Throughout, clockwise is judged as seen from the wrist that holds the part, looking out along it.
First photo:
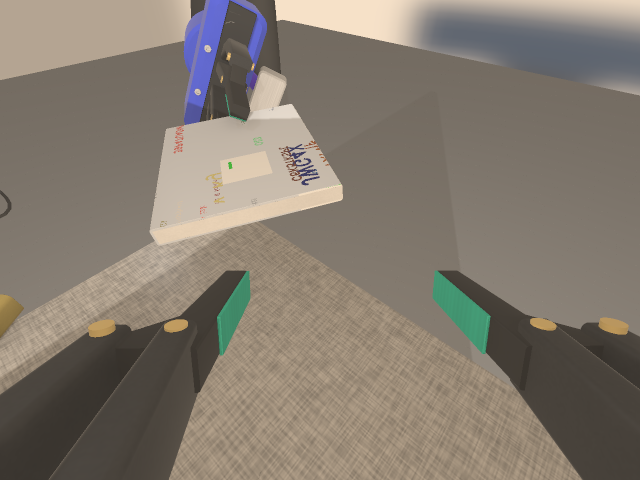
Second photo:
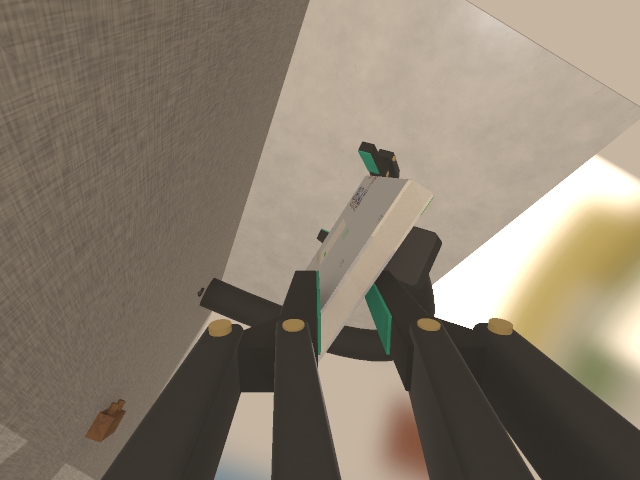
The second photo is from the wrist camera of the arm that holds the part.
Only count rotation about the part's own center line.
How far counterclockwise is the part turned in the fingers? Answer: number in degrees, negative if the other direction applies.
-31
